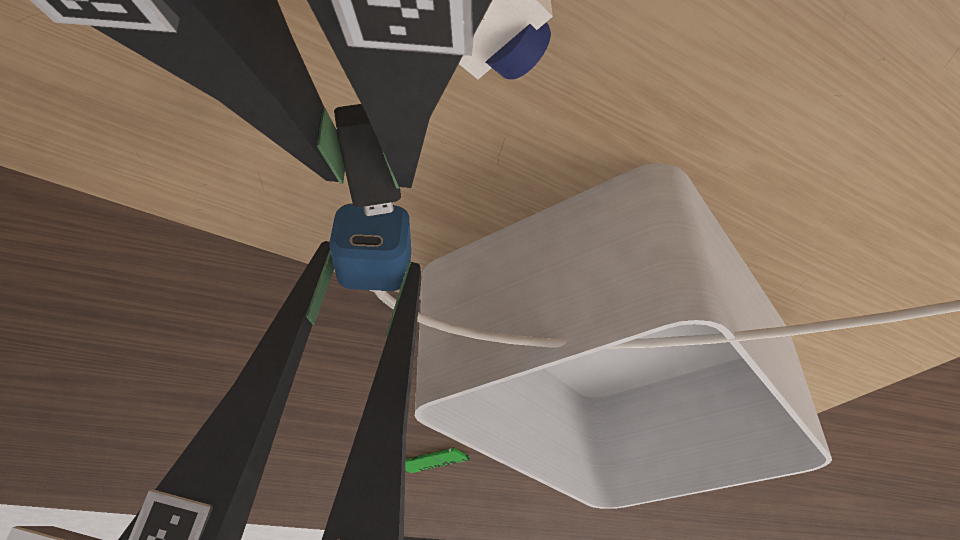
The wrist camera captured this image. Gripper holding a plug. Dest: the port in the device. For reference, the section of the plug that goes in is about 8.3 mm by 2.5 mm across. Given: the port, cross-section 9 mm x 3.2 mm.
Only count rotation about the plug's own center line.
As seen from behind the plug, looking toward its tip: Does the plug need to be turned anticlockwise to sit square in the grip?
No
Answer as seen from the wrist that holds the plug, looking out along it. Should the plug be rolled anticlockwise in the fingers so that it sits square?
No
